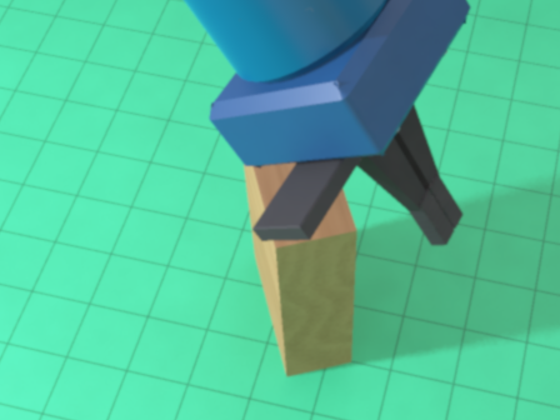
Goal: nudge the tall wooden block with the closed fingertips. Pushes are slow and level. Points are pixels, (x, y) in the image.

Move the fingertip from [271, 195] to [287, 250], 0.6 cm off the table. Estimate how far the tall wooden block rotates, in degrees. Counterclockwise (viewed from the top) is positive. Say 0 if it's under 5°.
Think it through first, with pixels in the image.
In the image, it goes mostly down.
The center of mass is at [298, 245]. Projected to the push's height, it's at [301, 301].
The push's line passes through the center of mass.
Pushing down, through the center of mass, slides it with almost no turn.
Answer: 0
